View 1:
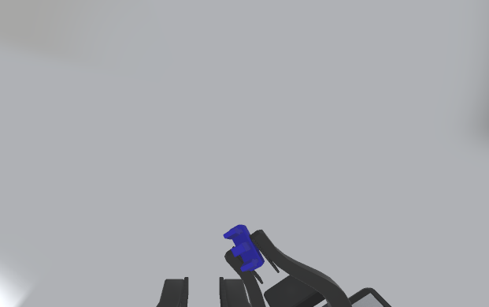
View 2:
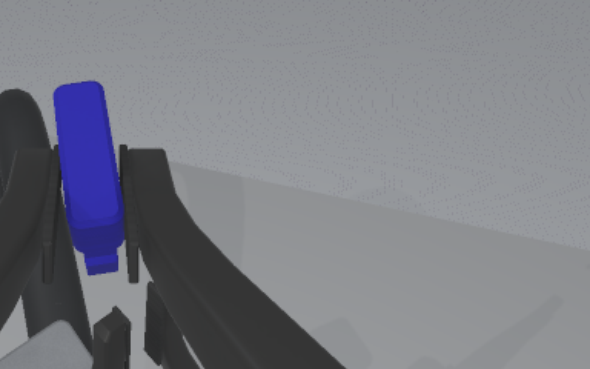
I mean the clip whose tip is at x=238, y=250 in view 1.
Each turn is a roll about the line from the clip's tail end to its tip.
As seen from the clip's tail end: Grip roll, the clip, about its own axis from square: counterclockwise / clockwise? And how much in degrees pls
counterclockwise, 7.6°
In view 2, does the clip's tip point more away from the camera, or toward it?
away
